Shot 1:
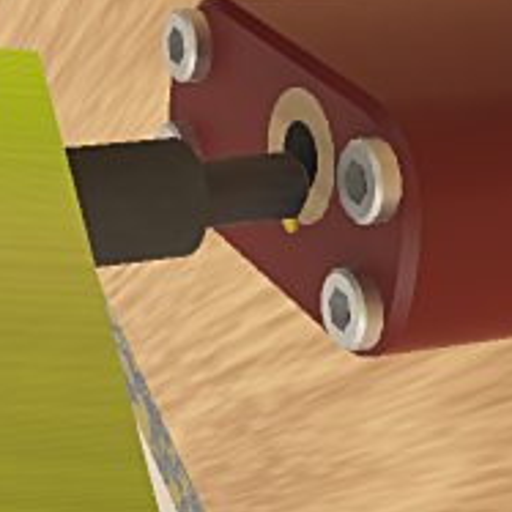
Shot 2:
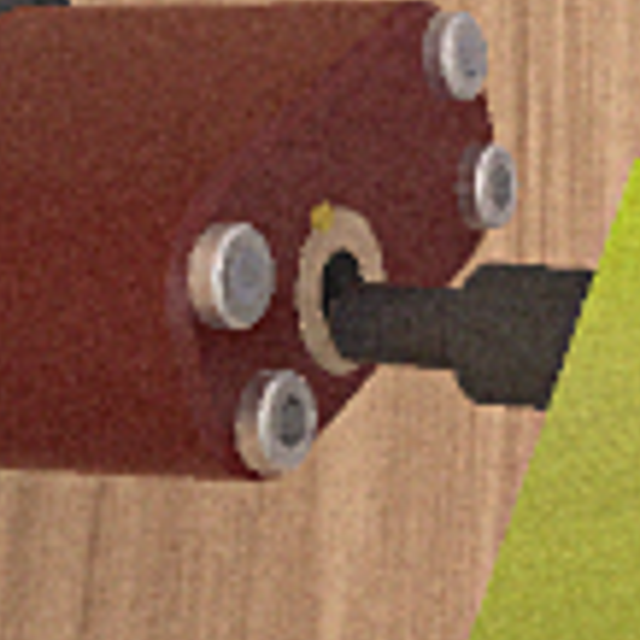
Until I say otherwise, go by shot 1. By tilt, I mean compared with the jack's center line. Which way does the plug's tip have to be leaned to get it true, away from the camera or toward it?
Toward
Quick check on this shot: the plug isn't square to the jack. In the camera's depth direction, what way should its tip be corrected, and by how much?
Toward the camera, 3.7°
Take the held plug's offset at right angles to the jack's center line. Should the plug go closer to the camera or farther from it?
Farther
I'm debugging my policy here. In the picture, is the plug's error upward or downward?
Downward
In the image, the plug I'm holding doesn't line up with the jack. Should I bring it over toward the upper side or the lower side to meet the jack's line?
upper
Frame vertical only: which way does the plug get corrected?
Toward the top
